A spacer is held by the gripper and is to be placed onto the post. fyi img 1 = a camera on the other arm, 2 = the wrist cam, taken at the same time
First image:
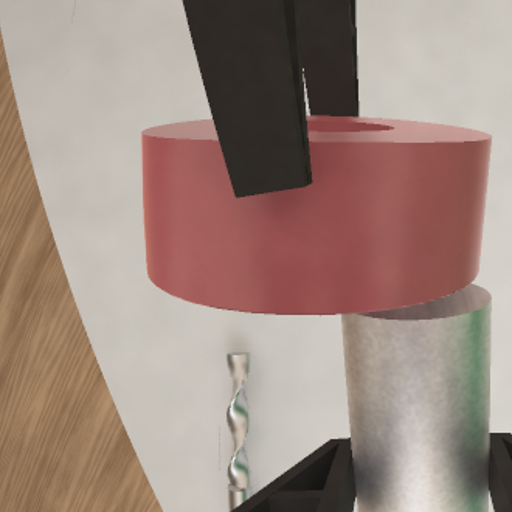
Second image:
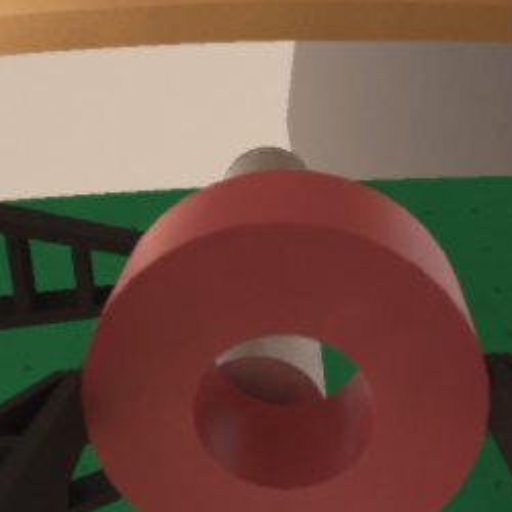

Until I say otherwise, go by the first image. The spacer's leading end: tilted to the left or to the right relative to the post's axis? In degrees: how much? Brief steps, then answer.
Leading end at (313, 258)
10 mm back along its center line: (314, 184)
If it were straight, that would be at (308, 184)
The difference has a component of 6.1 px to the right
At about 7.72 px/mm, that's 6.1 / 7.72 = 0.8 mm
Its rear end leans asin(0.8 / 10) = 5° that way, so its leading end points to the left
So: left, 5 degrees
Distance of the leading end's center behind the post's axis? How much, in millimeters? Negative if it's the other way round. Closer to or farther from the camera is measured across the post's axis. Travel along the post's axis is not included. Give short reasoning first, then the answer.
The first image: leading end at (313, 258), post at (415, 296)
The second image: leading end at (288, 339), post at (257, 420)
Let g be the gap along the axis, d the offset away from the first image's camera, and s the offset to the right in the first image
s ≈ -13.1 mm
In the first image it looks 5.5 mm out along the axis: 0.96 g + 0.27 d + 0.02 s = 5.5
In the second image it looks 3.4 mm across the axis (right is positive): 0.98 d + 0.19 s = 3.4
Solving: g = 4.3 mm, d = 6.0 mm
So: 6.0
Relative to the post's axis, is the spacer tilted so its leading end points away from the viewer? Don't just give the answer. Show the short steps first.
If it were straight, the spacer would be seen about 78° from end-on
It's seen about 75° from end-on
Its rear end leans 78 - 75 = 3° toward the viewer, so its leading end points away from the viewer
So: yes
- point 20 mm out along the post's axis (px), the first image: (413, 137)
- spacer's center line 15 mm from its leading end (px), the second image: (284, 403)
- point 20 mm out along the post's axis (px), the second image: (254, 502)
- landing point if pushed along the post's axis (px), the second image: (288, 325)
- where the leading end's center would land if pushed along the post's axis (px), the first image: (315, 290)
